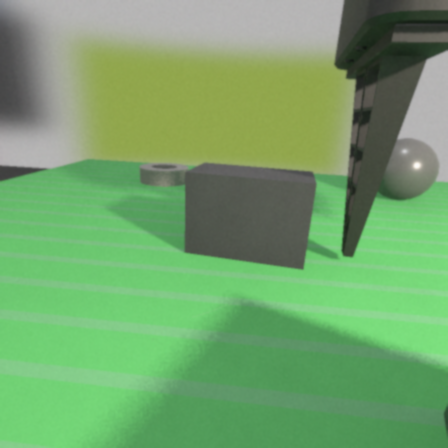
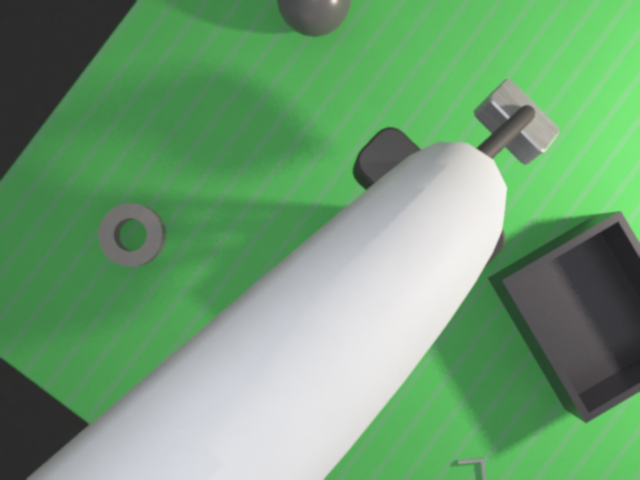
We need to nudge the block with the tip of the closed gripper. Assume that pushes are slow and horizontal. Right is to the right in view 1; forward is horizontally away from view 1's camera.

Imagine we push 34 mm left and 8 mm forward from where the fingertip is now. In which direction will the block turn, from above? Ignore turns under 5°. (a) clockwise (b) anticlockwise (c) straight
c
